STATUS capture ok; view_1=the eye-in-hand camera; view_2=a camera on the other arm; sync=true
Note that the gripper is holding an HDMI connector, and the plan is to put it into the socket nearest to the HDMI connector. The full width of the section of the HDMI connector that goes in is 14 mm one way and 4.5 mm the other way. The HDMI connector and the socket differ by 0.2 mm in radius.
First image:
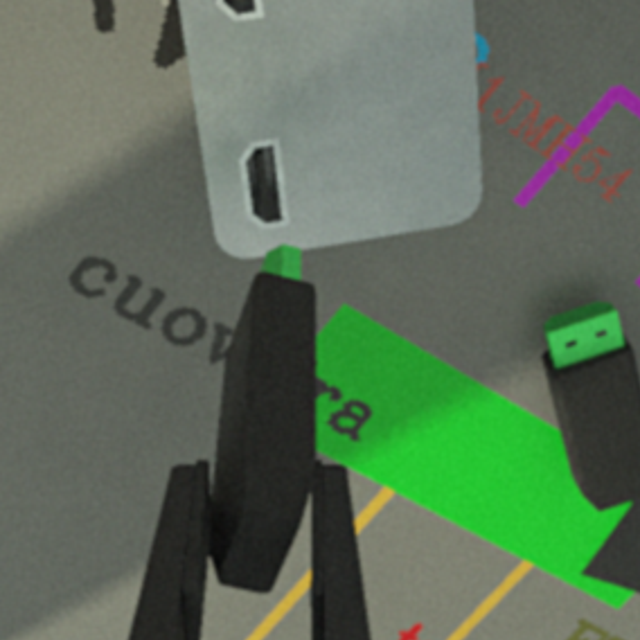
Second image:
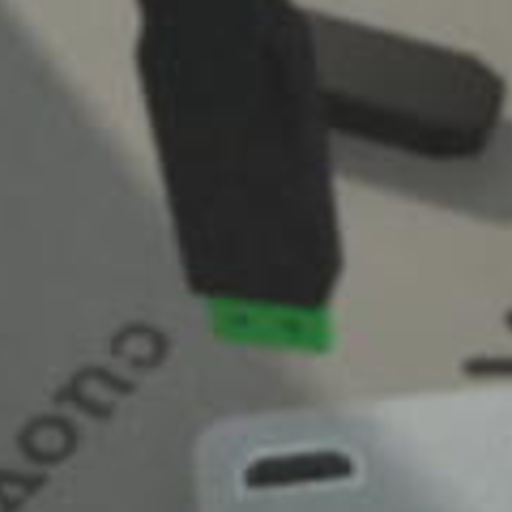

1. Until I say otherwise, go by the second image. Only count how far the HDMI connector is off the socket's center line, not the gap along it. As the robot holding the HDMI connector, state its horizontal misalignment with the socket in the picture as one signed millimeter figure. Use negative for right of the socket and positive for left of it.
+2 mm
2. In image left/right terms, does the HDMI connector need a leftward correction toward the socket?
No
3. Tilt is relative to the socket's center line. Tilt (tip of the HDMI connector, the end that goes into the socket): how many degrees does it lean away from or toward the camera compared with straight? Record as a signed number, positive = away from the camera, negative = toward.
-9°
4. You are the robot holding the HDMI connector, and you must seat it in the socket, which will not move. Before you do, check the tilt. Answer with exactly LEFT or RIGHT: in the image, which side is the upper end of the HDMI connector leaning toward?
LEFT
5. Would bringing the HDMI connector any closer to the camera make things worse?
No
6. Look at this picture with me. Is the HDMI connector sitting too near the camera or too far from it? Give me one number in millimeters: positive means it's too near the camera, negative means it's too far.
-2 mm
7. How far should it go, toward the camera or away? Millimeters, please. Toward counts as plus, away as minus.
+2 mm
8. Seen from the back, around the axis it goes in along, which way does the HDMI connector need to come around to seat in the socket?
Counterclockwise
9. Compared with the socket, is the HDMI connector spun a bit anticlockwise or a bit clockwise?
clockwise
